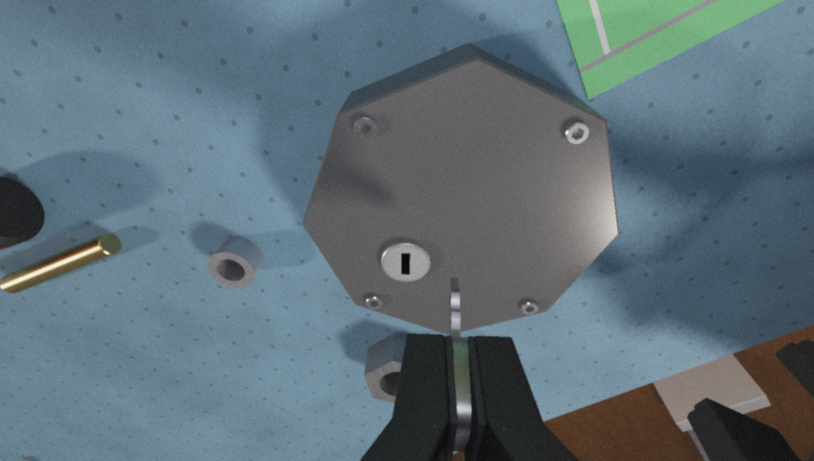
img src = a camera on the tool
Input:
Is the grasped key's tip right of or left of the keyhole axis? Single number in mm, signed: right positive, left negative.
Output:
+14.9
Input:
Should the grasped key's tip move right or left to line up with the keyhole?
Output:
left
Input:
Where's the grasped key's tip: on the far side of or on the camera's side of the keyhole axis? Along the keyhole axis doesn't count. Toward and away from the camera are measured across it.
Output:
camera's side
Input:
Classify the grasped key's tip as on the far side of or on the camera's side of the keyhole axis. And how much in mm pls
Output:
camera's side, 9.7 mm
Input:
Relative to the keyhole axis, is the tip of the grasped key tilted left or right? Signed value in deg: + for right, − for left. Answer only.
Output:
+2
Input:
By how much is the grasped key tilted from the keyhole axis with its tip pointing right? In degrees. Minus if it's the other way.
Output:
+2
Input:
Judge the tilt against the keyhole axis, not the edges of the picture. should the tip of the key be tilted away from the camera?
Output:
yes
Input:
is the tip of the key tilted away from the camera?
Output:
no
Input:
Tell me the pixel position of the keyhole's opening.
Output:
(405, 263)
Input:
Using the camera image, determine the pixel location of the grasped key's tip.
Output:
(453, 280)
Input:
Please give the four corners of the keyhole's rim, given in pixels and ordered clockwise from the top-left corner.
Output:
(401, 252), (410, 253), (409, 274), (401, 274)
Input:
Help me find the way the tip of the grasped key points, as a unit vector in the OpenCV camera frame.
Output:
[0.06, -0.72, 0.69]
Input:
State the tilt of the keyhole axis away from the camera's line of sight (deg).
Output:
39°
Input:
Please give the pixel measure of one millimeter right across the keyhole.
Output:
2.9
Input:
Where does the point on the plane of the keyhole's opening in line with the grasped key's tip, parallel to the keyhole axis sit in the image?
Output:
(449, 240)
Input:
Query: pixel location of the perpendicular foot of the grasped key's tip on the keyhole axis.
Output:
(403, 305)
